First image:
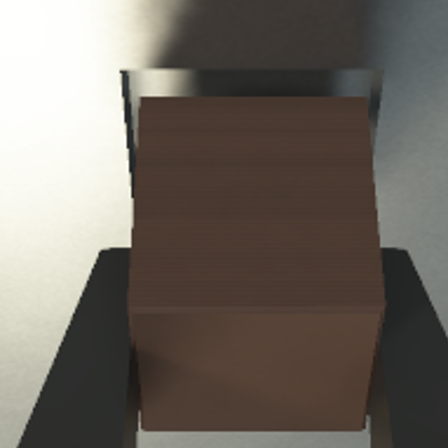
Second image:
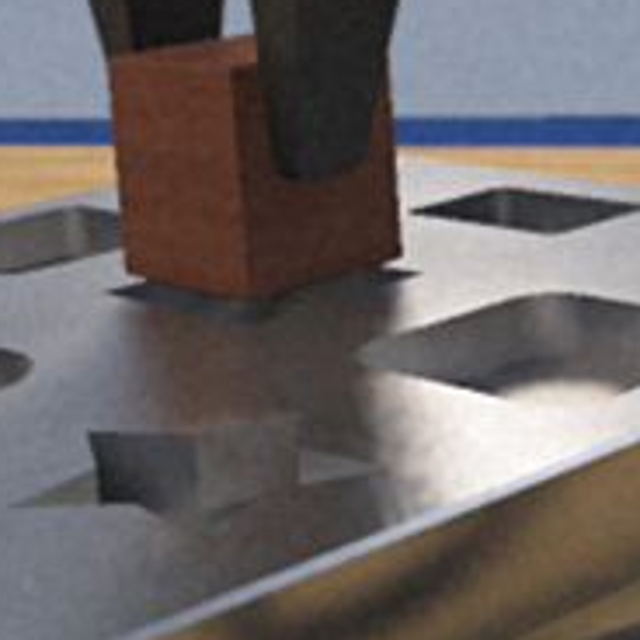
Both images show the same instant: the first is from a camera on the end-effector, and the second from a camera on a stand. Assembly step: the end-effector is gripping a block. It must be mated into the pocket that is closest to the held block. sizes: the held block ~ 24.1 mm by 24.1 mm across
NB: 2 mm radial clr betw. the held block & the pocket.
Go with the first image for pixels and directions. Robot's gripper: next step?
It's lined up and straight, so guide it straight in.
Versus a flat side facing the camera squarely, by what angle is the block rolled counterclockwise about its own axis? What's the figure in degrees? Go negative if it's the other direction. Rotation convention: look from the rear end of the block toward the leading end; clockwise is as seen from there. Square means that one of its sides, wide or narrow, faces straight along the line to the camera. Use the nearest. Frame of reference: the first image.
-1
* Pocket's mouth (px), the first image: (250, 154)
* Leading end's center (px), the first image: (251, 164)
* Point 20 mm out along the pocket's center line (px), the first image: (252, 303)
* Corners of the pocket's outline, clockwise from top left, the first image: (119, 70), (384, 70), (363, 227), (134, 227)
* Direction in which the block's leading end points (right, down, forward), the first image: [0.00, -0.77, 0.64]
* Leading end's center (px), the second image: (263, 268)
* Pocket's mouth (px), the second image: (262, 282)
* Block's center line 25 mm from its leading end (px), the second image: (247, 64)
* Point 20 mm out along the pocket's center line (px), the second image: (248, 120)
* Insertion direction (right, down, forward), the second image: [0.08, 0.99, 0.11]
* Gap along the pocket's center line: 2 mm
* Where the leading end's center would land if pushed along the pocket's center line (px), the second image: (264, 282)
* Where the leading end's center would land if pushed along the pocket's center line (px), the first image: (251, 152)
